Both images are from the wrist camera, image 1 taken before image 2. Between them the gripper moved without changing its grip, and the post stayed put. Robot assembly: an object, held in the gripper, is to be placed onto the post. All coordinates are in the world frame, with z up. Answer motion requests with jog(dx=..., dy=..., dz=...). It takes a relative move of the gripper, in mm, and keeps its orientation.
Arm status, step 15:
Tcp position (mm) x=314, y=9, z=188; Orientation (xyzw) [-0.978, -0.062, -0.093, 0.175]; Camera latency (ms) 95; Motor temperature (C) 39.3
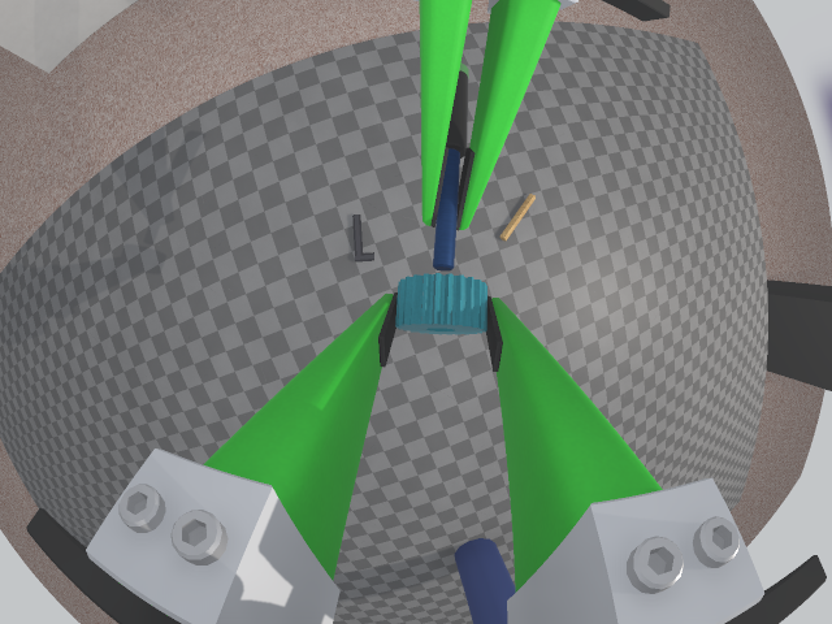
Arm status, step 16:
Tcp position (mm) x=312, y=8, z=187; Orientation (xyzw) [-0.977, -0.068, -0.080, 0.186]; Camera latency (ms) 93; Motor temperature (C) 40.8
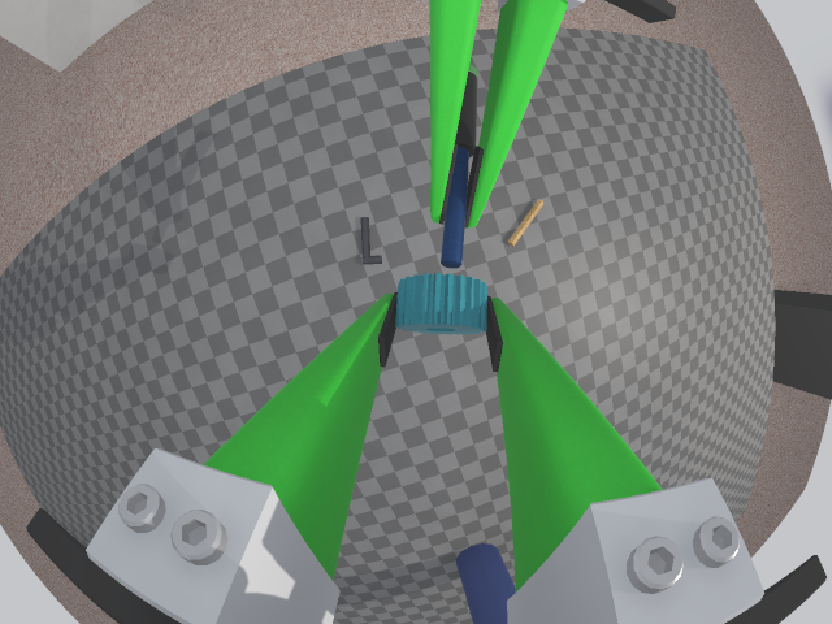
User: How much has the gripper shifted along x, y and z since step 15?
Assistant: x=-2, y=-1, z=-1
